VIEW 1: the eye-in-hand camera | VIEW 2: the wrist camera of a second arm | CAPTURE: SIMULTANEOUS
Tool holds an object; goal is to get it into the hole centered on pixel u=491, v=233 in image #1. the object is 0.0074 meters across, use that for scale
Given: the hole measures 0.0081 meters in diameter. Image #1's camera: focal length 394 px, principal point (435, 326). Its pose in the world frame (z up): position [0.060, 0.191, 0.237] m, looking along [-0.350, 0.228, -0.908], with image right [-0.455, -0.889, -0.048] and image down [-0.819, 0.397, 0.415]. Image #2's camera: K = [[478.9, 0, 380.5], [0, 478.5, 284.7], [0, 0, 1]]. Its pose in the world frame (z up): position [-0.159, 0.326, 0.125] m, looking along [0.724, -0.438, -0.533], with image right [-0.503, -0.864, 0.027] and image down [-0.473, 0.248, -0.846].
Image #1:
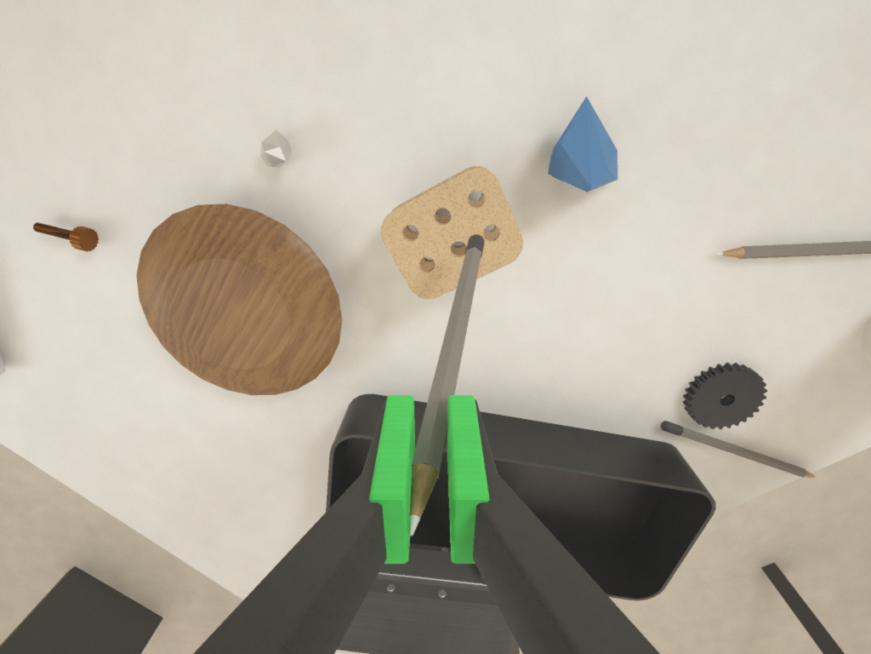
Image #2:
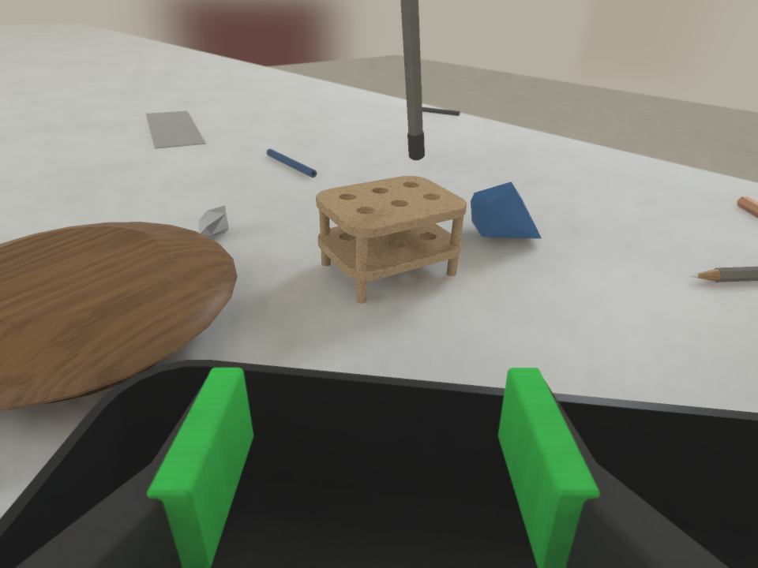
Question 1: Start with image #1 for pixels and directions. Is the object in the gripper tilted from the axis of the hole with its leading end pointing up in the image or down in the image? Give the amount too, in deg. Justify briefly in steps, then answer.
Leading end at (476, 240)
50 mm back along its center line: (462, 304)
If it were straight, that would be at (483, 273)
The difference has a component of 33.9 px down in the image
At about 2.74 px/mm, that's 33.9 / 2.74 = 12.4 mm
Its rear end leans asin(12.4 / 50) = 14° that way, so its leading end points up in the image
So: 14° up
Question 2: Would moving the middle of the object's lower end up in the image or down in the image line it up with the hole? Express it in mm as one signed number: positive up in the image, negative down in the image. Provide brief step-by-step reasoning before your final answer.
Leading end at (476, 240), hole at (491, 233)
Gap along the axis ≈ 19.1 mm
Pushed straight in, it lands at (474, 232)
Its miss has a component of 0.6 px up in the image
Scale that way ≈ 2.03 px/mm
Offset = 0.6 / 2.03 = 0.3 mm
So: -0.3
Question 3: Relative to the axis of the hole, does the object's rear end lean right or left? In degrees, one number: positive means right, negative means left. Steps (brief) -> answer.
Leading end at (476, 240)
50 mm back along its center line: (462, 304)
If it were straight, that would be at (483, 273)
The difference has a component of 19.6 px left
At about 2.89 px/mm, that's 19.6 / 2.89 = 6.8 mm
Its rear end leans asin(6.8 / 50) = 8° that way, so its leading end points right
So: -8
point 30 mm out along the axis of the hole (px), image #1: (497, 247)
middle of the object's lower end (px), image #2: (416, 157)
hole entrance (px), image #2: (431, 196)
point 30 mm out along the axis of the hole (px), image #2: (436, 133)
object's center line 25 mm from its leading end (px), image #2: (414, 105)
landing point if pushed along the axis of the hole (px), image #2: (414, 196)
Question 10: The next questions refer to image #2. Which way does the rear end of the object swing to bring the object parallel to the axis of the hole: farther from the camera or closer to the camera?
farther
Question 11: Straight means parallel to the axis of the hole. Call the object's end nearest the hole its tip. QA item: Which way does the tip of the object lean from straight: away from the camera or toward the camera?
The tip leans 15° away from the camera.
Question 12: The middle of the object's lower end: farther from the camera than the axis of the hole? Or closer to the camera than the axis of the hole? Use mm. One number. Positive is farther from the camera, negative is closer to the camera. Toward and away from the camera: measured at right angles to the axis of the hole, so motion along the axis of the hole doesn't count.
-1.0
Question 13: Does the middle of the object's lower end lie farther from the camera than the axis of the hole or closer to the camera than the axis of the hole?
closer
